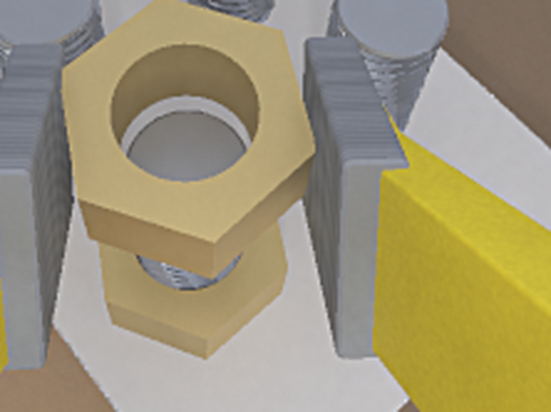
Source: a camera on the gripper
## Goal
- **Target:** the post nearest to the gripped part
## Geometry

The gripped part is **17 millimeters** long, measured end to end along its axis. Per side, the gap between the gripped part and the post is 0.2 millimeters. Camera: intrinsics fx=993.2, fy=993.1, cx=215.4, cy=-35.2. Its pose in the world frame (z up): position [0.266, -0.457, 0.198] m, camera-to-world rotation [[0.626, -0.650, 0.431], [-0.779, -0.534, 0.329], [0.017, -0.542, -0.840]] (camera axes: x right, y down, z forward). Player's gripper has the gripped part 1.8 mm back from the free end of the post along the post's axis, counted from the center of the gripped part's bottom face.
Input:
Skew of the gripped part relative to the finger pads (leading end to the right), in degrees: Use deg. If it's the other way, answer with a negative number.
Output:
0
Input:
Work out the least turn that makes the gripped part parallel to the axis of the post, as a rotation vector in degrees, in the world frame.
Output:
[0, 0, 0]
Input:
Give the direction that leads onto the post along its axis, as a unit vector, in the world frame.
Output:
[0.00, 0.00, -1.00]
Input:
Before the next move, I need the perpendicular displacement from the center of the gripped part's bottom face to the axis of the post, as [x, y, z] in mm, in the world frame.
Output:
[-0.5, -0.7, 0.0]
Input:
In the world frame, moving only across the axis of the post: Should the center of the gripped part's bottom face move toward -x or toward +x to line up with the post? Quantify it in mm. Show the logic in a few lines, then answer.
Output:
Move to the right ≈ 0.2 mm, along [0.65, -0.76, 0.00]
Move away from the viewer ≈ -0.8 mm, along [0.76, 0.65, 0.00]
x: 0.2 × 0.65 + -0.8 × 0.76 = -0.5 mm
=> -x, 0.5 mm
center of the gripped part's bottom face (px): (186, 157)
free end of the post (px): (187, 167)
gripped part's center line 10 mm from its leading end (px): (185, 130)
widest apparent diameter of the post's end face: 120 px
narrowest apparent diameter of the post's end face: 113 px
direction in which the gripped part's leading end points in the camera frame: [-0.02, 0.54, 0.84]
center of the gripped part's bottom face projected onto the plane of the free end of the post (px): (186, 162)
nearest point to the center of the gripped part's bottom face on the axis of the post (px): (187, 162)
